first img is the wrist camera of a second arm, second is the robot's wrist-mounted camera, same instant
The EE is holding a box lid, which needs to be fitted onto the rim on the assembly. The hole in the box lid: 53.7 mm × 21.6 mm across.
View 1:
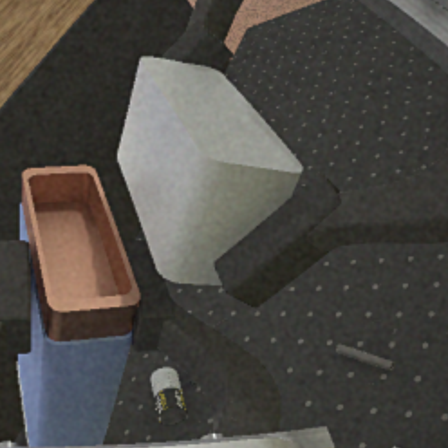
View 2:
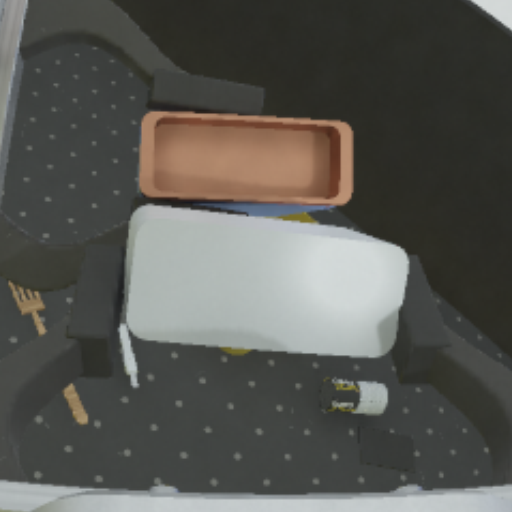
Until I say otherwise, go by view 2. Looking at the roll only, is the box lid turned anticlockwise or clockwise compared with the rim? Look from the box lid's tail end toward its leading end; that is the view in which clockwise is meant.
Clockwise
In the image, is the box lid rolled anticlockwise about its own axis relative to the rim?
No
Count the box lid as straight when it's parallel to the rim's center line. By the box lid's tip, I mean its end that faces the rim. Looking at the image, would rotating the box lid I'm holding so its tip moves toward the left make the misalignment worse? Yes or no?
Yes
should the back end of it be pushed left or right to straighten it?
left
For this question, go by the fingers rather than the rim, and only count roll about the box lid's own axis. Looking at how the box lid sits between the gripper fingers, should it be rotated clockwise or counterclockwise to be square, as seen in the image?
Counterclockwise
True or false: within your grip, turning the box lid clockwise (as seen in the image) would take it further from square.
True
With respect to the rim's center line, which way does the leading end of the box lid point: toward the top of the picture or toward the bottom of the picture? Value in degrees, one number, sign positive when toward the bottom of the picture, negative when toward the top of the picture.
-7
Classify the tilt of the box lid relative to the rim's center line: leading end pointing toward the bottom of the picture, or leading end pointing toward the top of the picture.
Up
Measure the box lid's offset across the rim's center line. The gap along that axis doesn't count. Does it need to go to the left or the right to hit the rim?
right
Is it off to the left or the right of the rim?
left
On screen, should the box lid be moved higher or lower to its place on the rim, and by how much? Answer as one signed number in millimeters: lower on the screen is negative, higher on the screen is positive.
+26.2 mm
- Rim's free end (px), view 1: [75, 227]
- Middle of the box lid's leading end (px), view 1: [178, 211]
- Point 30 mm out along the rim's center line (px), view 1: [84, 124]
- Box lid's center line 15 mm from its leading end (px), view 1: [195, 160]
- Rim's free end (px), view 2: [248, 157]
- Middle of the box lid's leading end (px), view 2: [243, 265]
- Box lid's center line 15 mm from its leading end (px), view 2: [257, 277]
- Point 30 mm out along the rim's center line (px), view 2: [270, 140]
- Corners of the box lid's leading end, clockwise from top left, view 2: [132, 202], [359, 229], [344, 322], [120, 302]
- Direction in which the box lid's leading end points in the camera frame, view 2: [-0.08, -0.13, 0.99]
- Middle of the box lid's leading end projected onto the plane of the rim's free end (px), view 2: [240, 264]
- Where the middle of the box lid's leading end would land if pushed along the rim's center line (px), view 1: [174, 224]
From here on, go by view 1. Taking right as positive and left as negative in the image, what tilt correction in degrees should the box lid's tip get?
5°
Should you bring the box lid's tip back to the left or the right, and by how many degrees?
The right, 5°
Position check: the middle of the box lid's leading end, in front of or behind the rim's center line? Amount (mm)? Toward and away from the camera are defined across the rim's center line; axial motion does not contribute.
8.4 mm behind
